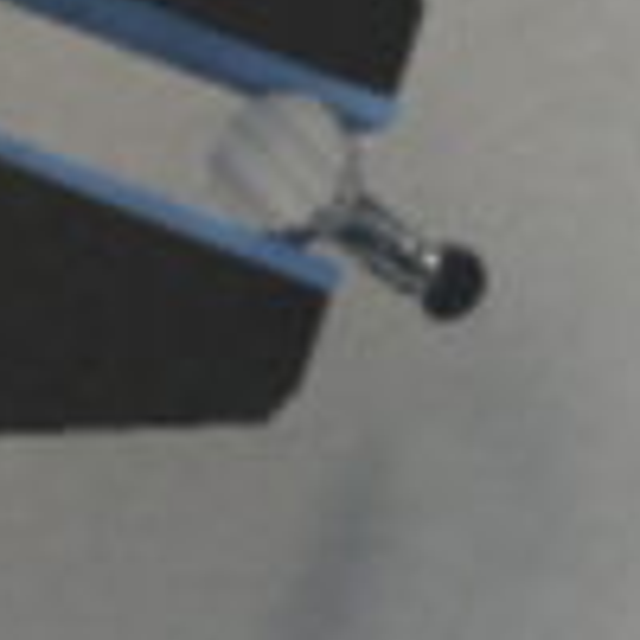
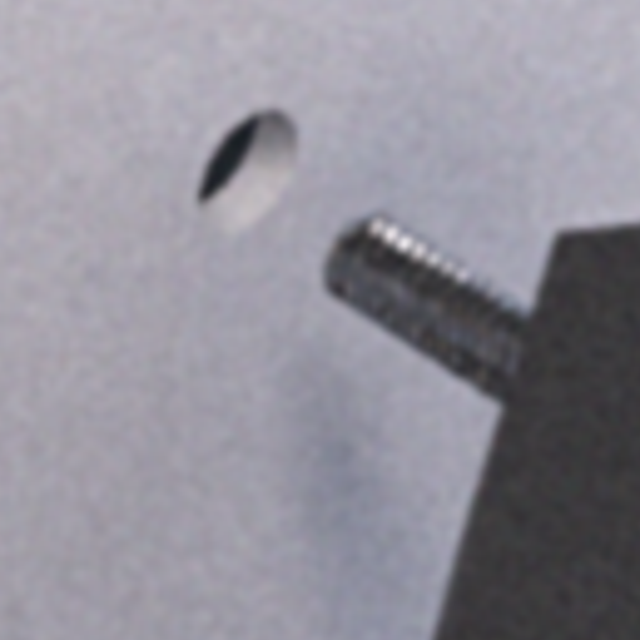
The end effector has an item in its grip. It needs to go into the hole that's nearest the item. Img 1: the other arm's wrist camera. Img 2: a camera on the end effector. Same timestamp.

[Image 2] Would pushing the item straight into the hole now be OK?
Yes. It's lined up and straight, so slide it straight in.
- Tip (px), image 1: (413, 268)
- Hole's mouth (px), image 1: (448, 282)
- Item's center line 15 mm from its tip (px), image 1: (308, 187)
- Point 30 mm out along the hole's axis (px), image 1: (233, 114)
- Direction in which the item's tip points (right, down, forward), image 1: [0.39, 0.33, 0.86]
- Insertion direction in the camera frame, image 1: [0.39, 0.33, 0.86]
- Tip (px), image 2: (354, 252)
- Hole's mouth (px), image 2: (248, 171)
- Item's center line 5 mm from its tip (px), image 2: (475, 330)
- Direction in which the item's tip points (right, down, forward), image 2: [-0.72, -0.47, 0.51]
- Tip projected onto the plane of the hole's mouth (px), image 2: (250, 184)
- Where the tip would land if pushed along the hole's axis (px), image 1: (443, 291)
